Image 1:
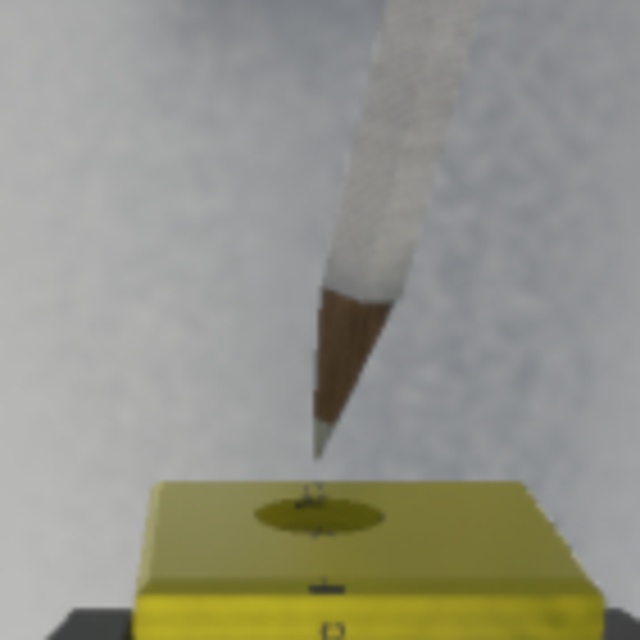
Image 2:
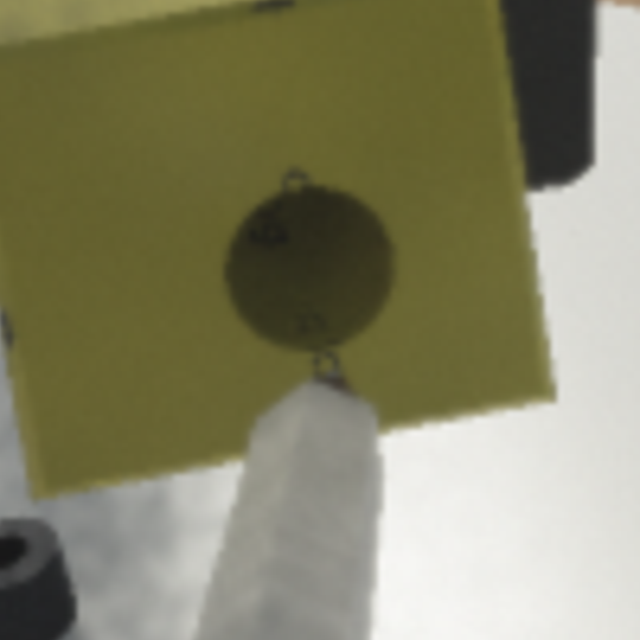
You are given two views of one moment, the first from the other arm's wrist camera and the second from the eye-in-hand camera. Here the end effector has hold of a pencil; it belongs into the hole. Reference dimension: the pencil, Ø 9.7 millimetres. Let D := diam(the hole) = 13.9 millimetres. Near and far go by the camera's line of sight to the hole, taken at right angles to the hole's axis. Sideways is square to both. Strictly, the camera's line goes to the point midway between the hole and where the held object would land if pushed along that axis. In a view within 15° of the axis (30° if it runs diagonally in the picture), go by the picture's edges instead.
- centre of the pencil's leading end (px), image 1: (315, 458)
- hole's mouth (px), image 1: (318, 515)
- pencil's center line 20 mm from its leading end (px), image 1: (359, 285)
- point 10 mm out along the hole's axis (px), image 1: (321, 423)
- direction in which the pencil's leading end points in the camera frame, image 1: [-0.20, 0.84, 0.51]
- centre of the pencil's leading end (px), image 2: (334, 375)
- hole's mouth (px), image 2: (310, 269)
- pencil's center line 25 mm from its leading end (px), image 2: (317, 469)
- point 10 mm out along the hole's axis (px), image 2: (332, 313)
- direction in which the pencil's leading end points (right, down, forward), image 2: [0.16, 0.00, 0.99]
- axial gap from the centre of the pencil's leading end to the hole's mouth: 4 mm
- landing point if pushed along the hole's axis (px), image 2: (324, 354)
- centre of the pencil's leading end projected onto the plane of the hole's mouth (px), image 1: (314, 496)
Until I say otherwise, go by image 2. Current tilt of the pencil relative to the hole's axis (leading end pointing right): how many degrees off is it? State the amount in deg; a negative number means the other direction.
9
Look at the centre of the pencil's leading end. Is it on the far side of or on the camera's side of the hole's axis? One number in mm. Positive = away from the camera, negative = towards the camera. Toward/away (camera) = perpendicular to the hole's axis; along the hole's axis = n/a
7
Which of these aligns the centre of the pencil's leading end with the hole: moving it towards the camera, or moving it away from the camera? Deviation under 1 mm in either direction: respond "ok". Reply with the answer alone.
towards
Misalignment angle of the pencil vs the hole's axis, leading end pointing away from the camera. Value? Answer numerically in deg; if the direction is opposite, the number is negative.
12
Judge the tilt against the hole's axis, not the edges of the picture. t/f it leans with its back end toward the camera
true
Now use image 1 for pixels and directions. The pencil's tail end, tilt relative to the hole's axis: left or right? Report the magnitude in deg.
12° right
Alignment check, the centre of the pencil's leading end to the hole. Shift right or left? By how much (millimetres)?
1 mm right
